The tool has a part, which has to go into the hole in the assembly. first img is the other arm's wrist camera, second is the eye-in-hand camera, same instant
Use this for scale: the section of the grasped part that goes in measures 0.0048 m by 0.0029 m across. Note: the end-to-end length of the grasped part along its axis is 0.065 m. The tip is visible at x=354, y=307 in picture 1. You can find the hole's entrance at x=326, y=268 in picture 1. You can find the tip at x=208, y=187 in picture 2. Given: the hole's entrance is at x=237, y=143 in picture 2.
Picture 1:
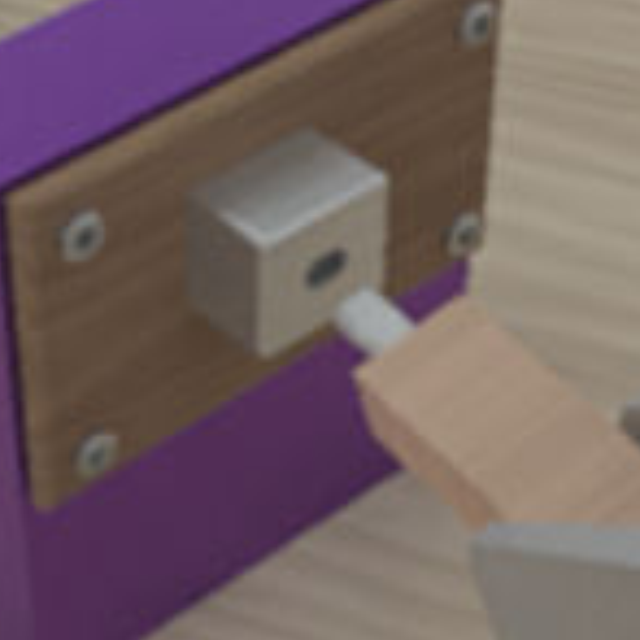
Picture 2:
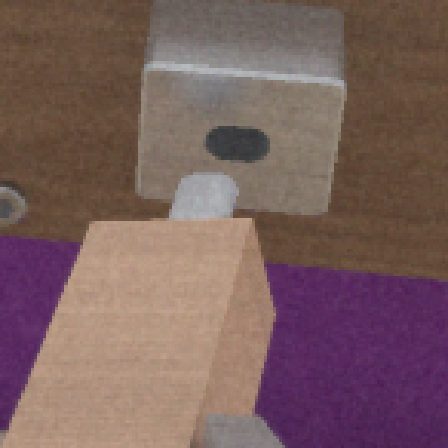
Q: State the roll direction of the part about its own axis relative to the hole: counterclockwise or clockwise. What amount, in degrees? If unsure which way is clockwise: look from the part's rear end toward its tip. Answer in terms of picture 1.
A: Counterclockwise, 16°

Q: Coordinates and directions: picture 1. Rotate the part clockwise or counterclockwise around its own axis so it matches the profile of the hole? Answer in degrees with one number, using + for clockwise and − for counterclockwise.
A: 16

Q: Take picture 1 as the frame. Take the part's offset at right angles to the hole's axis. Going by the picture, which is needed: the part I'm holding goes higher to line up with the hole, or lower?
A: higher

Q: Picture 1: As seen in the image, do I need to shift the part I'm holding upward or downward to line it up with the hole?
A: upward

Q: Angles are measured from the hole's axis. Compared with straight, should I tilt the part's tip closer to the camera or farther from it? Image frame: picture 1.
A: Closer to the camera.

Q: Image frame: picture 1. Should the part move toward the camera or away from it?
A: away

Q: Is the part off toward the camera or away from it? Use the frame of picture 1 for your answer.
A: toward

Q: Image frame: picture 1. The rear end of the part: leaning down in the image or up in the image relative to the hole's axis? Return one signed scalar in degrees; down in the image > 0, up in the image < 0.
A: 7

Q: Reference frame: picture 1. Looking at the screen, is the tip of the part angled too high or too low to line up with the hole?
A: Too high

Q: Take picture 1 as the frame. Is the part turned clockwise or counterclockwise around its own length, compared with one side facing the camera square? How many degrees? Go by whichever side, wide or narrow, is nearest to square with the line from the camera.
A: Can't tell exactly from this view: probably between 25° clockwise and 11° counterclockwise. A closer look or another angle would help.
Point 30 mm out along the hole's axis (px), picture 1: x=561, y=425
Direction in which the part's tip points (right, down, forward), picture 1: [-0.55, -0.55, 0.63]
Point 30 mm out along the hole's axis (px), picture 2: x=221, y=415
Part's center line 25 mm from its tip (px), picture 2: x=136, y=416
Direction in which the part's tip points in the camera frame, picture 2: [0.28, -0.55, 0.79]
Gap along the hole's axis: 6 mm
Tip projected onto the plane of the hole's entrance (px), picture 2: x=212, y=141
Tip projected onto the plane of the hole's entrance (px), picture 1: x=310, y=277
